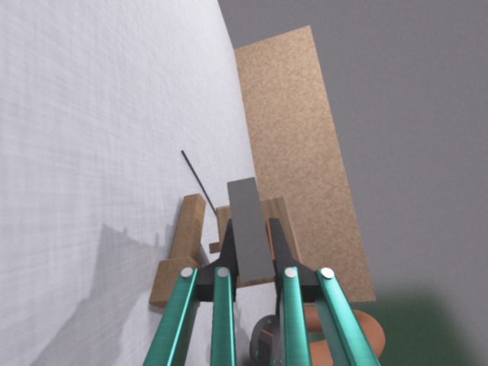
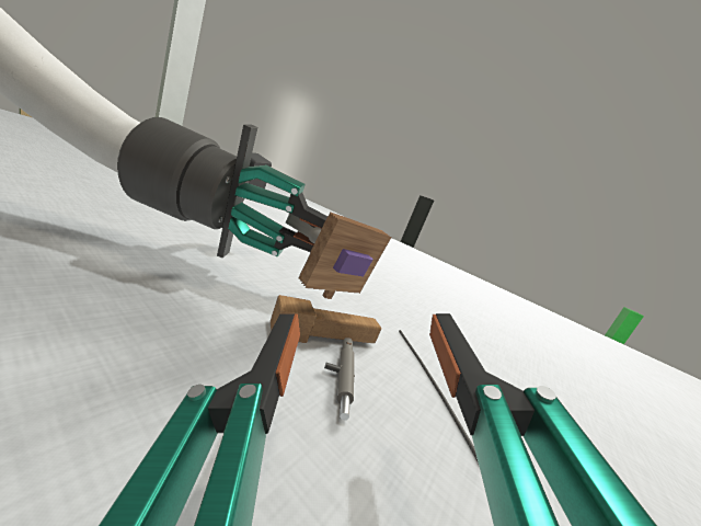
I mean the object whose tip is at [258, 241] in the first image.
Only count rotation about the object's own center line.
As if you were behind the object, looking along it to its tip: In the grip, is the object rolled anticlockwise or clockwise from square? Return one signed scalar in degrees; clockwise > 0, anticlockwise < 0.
-10
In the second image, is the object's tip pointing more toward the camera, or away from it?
toward
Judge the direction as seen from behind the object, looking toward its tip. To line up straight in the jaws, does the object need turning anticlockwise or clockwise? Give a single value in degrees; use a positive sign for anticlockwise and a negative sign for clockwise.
-10
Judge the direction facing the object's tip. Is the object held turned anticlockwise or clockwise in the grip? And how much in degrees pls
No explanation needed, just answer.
10 degrees clockwise
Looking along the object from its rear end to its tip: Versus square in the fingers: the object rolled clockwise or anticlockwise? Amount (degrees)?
10 degrees anticlockwise
